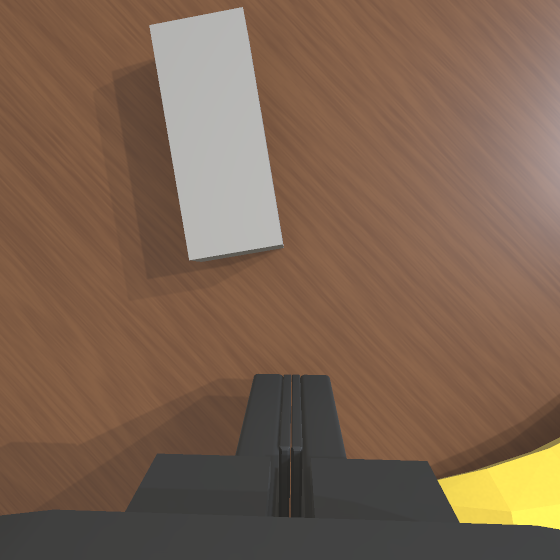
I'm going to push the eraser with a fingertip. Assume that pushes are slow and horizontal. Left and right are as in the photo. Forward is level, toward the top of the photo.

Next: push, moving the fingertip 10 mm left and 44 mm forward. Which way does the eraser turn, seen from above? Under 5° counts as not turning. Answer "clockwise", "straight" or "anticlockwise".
straight

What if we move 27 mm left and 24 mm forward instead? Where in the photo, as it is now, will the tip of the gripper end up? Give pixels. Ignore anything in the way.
(183, 311)

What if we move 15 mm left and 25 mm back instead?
(232, 502)

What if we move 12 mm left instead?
(245, 407)
